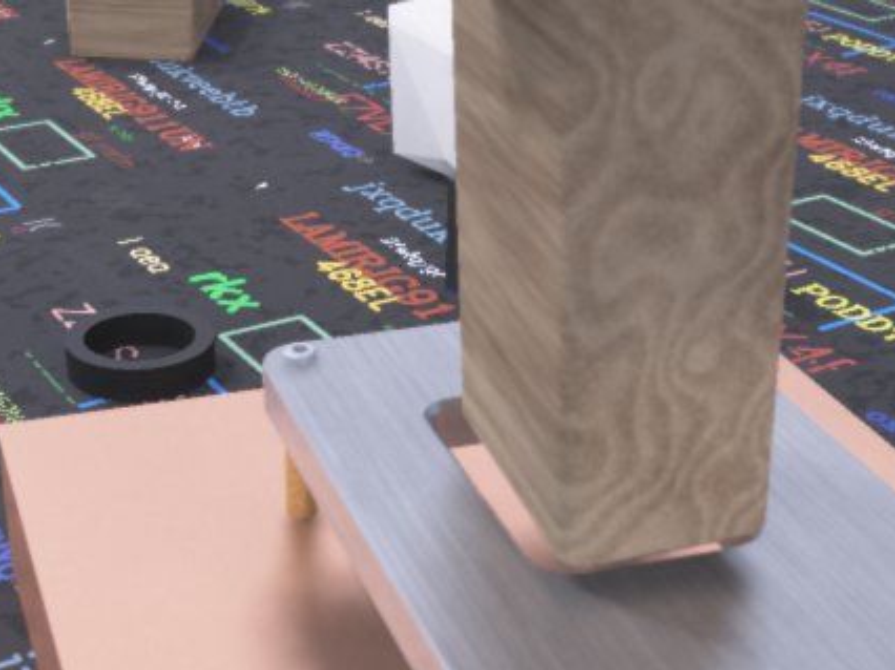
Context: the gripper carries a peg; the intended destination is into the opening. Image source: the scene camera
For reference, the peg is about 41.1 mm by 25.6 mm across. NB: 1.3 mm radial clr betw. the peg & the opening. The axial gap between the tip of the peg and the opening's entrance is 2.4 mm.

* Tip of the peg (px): [604, 470]
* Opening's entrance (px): [583, 466]
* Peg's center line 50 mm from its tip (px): [613, 75]
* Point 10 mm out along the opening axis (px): [589, 396]
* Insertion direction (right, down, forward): [-0.01, 0.86, 0.51]
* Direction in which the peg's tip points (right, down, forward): [0.06, 0.85, 0.53]
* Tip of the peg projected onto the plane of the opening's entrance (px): [602, 487]
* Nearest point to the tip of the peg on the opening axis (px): [584, 449]
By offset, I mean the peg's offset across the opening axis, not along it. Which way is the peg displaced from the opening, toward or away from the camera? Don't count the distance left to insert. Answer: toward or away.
toward
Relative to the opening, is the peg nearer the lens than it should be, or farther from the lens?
Nearer
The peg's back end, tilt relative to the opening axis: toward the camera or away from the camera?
Toward
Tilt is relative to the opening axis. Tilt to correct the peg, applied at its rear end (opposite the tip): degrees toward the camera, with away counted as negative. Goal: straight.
-2°
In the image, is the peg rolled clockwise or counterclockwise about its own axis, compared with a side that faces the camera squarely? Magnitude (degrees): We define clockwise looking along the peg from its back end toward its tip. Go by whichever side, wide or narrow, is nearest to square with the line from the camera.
Counterclockwise, 22°
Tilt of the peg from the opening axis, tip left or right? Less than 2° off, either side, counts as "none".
Right
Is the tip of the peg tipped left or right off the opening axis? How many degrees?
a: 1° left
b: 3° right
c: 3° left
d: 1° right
b
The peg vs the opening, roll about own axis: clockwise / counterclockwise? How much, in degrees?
Clockwise, 3°
